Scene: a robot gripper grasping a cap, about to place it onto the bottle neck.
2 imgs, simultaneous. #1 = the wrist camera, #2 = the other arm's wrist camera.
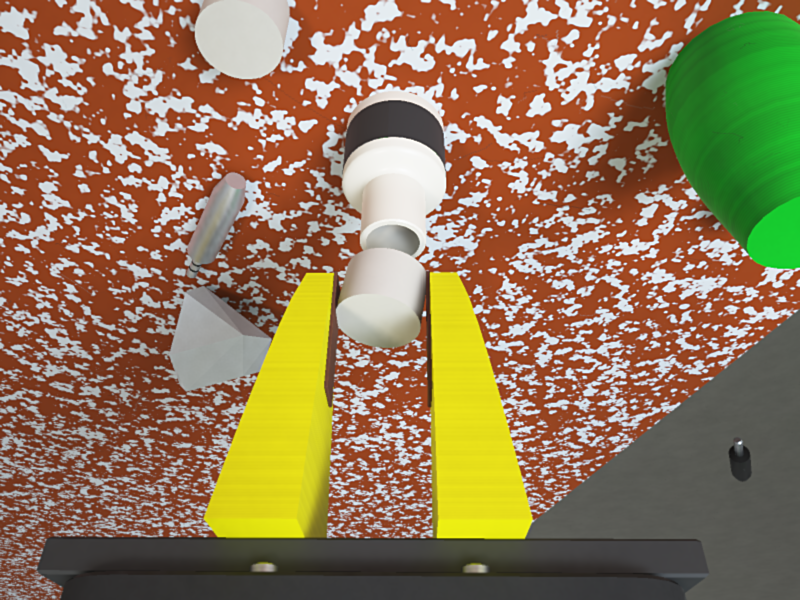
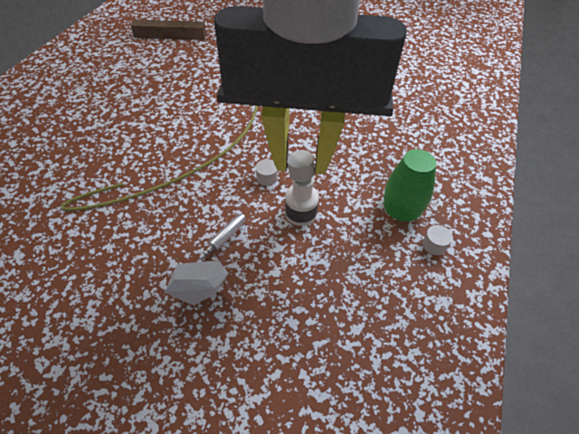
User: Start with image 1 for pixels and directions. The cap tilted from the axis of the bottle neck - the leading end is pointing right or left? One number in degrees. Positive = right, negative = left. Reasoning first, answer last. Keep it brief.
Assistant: Leading end at [387, 275]
10 mm back along its center line: [380, 308]
If it were straight, that would be at [386, 309]
The difference has a component of 6.0 px left
At about 4.36 px/mm, that's 6.0 / 4.36 = 1.4 mm
Its back end leans asin(1.4 / 10) = 8° that way, so its leading end points right
So: 8

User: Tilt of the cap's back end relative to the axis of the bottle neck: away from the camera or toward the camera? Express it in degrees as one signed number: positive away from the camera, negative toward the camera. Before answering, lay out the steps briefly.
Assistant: Leading end at [387, 275]
10 mm back along its center line: [380, 308]
If it were straight, that would be at [386, 309]
The difference has a component of 1.2 px toward the camera
At about 2.56 px/mm, that's 1.2 / 2.56 = 0.5 mm
Its back end leans asin(0.5 / 10) = 3° that way, so its leading end points away from the camera
So: -3

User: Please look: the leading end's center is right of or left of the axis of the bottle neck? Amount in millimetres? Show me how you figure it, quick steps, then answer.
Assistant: Leading end at [387, 275], bottle neck at [392, 243]
Gap along the axis ≈ 8.7 mm
Pushed straight on, it lands at [388, 248]
Its miss has a component of 4.6 px left
Scale that way ≈ 4.08 px/mm
Offset = 4.6 / 4.08 = 1.1 mm
So: 1.1 mm left

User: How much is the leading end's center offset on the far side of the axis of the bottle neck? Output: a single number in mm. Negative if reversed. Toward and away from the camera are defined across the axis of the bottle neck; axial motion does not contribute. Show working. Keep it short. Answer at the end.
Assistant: Image 1: leading end at [387, 275], bottle neck at [392, 243]
Image 2: leading end at [302, 173], bottle neck at [303, 179]
Let g be the gap along the axis, d the offset away from image 1's camera, and s the offset to the right in image 1
s ≈ -1.1 mm
In image 1 it looks 7.8 mm out along the axis: 0.75 g + 0.66 d = 7.8
In image 2 it looks 4.6 mm out along the axis: 0.69 g - 0.72 d - 0.06 s = 4.6
Solving: g = 8.6 mm, d = 2.0 mm
So: 2.0
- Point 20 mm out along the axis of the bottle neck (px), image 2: [304, 160]
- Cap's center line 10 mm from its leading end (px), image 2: [300, 163]
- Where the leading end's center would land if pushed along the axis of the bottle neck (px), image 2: [301, 181]
